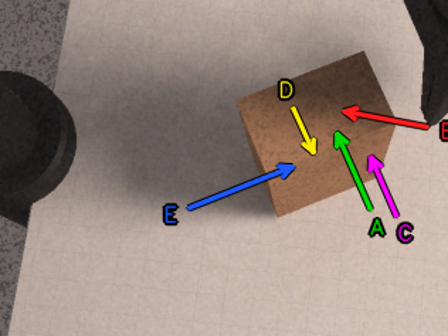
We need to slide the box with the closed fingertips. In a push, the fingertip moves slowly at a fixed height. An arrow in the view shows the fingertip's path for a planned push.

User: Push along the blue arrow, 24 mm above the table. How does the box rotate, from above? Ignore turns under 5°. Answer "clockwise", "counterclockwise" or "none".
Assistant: none

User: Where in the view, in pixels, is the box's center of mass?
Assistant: [316, 143]

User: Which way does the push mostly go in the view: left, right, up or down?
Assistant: right

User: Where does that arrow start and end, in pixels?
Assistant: From [189, 207] to [291, 167]
